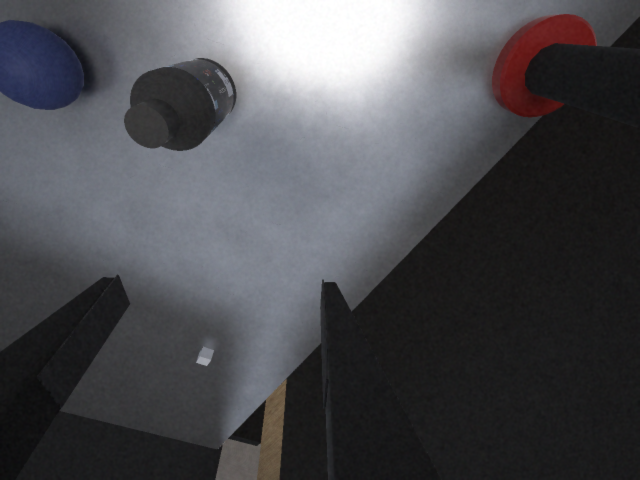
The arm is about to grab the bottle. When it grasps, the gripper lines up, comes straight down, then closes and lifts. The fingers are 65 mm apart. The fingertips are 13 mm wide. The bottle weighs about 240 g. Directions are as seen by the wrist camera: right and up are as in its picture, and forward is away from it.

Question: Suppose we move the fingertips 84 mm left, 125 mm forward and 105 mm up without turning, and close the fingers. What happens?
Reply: It's held firmly, and lifts cleanly.

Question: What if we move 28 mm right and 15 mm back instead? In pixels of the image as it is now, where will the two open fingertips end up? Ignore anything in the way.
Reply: (190, 298) and (417, 302)

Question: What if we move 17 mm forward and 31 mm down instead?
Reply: (152, 364) and (320, 365)

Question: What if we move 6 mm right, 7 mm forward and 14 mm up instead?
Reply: (155, 247) and (338, 252)

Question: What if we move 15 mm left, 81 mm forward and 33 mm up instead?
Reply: (185, 212) and (296, 215)

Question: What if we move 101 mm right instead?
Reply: (429, 289) and (617, 293)

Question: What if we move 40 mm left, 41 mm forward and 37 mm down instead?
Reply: (91, 356) and (234, 357)
